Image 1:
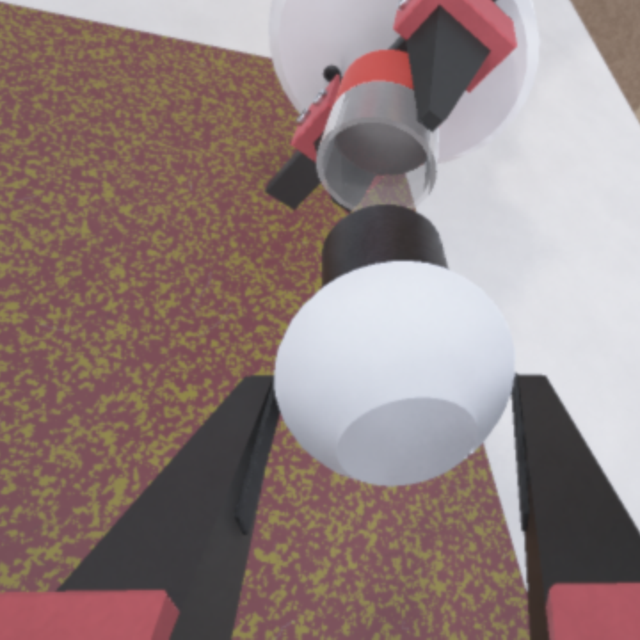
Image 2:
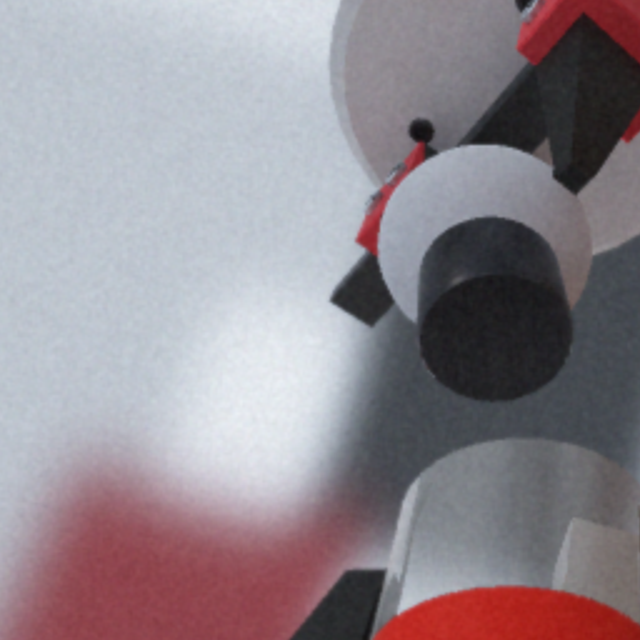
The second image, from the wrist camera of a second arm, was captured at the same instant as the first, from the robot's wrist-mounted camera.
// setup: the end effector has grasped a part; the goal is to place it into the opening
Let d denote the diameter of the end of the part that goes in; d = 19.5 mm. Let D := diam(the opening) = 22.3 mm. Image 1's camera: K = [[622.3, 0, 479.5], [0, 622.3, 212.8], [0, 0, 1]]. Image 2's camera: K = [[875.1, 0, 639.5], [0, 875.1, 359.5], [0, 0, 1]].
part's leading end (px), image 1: [382, 250]
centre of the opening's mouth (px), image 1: [377, 169]
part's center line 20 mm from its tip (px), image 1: [394, 339]
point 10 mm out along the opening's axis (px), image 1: [371, 198]
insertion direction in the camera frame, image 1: [-0.02, -0.62, 0.79]
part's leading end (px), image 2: [497, 341]
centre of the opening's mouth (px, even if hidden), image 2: [530, 529]
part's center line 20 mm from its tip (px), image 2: [489, 267]
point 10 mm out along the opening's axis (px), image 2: [537, 455]
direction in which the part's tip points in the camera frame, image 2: [0.19, 0.54, -0.82]
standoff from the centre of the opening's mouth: 30.2 mm
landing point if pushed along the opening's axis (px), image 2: [466, 532]
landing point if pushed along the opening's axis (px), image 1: [397, 151]

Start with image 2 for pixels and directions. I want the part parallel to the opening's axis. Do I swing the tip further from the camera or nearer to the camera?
further

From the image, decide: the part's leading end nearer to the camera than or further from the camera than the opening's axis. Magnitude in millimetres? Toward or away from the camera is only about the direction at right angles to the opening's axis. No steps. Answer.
further, 1.4 mm

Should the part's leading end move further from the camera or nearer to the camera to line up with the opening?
nearer

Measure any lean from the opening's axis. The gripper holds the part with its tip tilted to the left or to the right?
The tip is tilted to the right.

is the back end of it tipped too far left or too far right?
left
